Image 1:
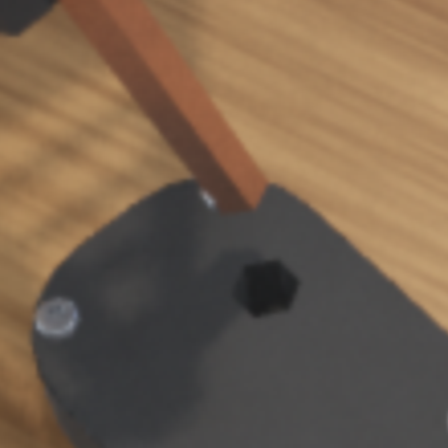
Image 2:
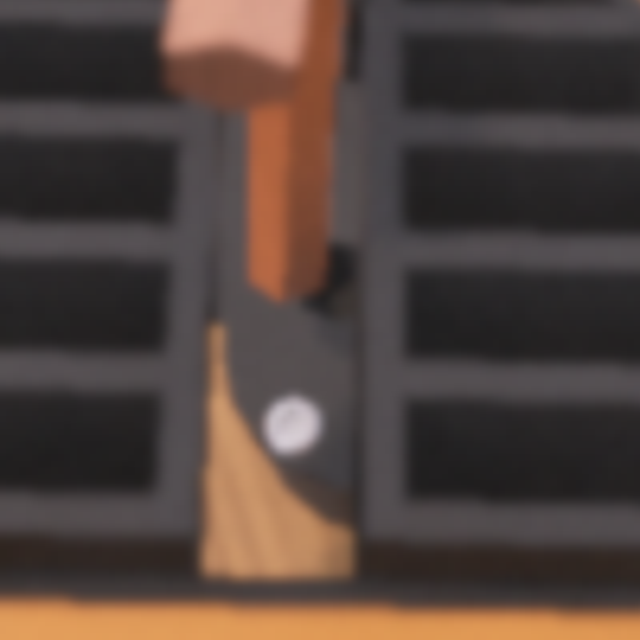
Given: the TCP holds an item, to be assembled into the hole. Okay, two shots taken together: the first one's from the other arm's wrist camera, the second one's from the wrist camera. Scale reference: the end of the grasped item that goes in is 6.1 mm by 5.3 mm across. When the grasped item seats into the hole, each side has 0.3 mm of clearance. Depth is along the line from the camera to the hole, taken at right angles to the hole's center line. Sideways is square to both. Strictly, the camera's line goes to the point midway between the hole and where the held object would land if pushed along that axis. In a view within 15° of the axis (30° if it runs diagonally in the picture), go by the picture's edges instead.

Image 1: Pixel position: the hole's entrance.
[266, 288]
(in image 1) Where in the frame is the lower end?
[238, 188]
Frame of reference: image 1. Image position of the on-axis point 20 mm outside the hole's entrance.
[243, 174]
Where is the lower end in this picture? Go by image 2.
[287, 265]
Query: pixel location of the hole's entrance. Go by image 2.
[338, 281]
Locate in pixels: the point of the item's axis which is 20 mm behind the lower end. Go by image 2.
[291, 134]
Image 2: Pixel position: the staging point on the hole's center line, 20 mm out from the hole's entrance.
[279, 163]
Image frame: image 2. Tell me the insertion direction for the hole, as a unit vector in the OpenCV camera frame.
[0.19, 0.58, 0.79]
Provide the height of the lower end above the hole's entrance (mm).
11.9
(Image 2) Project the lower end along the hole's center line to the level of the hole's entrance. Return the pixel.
[323, 331]
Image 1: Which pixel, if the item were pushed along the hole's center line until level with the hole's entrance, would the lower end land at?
[251, 254]
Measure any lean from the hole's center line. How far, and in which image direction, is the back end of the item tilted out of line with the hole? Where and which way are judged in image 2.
12° to the right
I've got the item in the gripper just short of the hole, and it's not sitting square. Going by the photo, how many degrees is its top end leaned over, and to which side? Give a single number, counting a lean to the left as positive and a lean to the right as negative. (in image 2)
-12°
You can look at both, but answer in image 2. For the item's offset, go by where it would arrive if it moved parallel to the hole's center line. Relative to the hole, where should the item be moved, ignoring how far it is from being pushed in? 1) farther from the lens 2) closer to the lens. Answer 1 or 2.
1
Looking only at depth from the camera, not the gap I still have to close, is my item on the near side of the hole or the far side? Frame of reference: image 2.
It's on the near side.
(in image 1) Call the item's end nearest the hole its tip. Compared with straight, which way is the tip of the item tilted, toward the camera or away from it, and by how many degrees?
Away from the camera, 6°
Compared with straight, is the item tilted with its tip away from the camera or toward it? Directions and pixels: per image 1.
It's tilted with its tip away from the camera.
